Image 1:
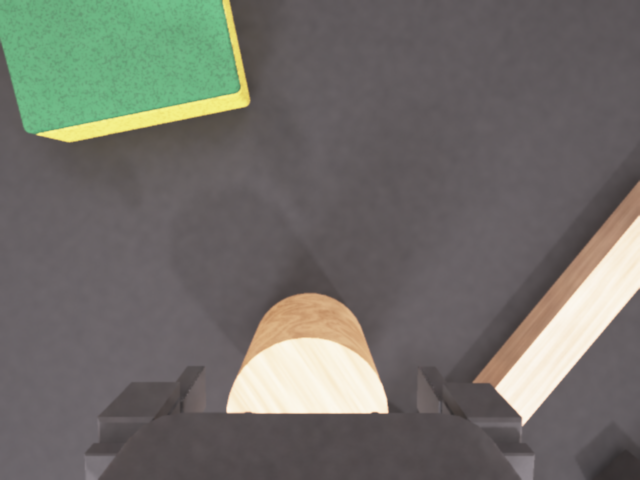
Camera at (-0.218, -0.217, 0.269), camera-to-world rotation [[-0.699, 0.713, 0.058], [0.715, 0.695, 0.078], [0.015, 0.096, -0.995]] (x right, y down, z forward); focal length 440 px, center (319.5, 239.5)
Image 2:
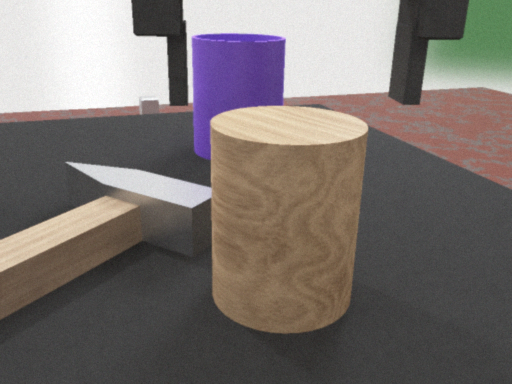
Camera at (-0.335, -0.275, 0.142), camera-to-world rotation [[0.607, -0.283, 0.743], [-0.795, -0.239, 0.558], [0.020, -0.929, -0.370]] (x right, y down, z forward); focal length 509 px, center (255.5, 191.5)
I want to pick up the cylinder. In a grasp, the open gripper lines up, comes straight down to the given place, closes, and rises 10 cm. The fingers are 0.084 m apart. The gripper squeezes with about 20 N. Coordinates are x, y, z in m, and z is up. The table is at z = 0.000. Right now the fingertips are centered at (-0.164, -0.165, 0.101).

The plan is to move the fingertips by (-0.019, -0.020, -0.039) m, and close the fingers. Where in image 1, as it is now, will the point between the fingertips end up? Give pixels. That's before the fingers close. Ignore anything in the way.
(310, 295)

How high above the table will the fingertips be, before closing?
0.062 m

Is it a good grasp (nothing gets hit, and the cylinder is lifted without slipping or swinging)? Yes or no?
No

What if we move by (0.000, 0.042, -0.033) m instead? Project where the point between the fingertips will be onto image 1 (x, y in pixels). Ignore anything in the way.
(374, 415)

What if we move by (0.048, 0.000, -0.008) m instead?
(231, 457)

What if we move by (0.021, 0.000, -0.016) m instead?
(277, 404)

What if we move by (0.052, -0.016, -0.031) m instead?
(211, 412)

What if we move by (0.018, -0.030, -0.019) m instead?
(234, 350)

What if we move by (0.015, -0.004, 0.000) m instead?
(277, 405)

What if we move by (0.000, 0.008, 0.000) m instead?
(326, 400)

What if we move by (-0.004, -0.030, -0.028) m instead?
(271, 309)
